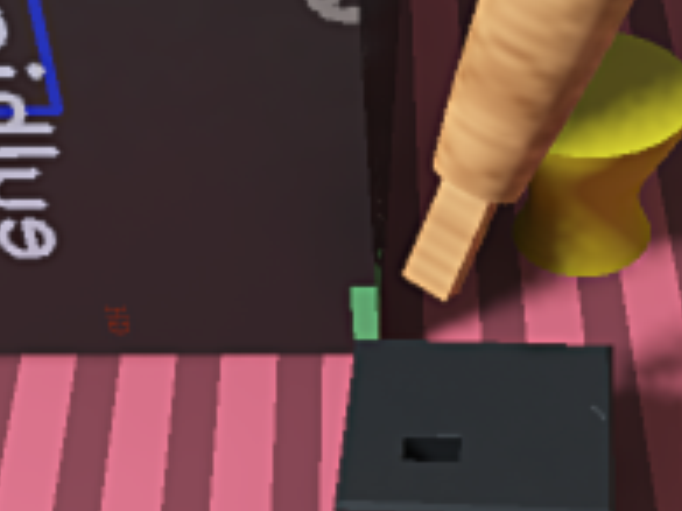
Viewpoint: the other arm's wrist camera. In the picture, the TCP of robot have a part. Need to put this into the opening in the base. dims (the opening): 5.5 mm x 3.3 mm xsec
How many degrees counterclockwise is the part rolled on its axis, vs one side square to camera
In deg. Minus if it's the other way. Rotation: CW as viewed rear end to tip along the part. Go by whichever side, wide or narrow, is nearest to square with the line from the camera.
-18
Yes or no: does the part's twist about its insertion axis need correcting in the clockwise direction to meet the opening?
No
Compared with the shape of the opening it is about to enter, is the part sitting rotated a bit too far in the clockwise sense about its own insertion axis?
Yes
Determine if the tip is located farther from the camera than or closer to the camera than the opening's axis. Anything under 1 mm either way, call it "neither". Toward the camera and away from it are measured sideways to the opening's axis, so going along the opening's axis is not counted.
Farther
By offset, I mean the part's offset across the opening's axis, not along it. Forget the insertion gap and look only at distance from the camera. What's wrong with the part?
Too far from the camera.
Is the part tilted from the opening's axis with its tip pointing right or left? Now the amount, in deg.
Left, 23°
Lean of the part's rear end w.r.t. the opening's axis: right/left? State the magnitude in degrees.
Right, 23°
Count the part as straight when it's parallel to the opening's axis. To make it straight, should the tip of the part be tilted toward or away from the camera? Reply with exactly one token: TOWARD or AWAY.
AWAY
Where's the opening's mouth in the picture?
[432, 447]
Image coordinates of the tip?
[430, 284]
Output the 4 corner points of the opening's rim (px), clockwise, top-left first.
[405, 434], [461, 436], [459, 461], [402, 459]
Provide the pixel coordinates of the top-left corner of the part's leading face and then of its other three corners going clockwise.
[402, 275], [415, 268], [457, 294], [445, 301]
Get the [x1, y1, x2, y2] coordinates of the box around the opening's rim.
[402, 434, 461, 461]
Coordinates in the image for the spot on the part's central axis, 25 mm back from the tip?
[532, 48]
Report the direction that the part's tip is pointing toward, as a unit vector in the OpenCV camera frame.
[-0.33, 0.79, 0.52]
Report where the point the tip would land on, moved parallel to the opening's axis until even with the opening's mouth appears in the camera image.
[432, 369]
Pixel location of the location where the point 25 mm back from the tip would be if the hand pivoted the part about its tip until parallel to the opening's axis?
[423, 65]
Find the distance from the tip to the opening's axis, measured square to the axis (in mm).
10.7 mm
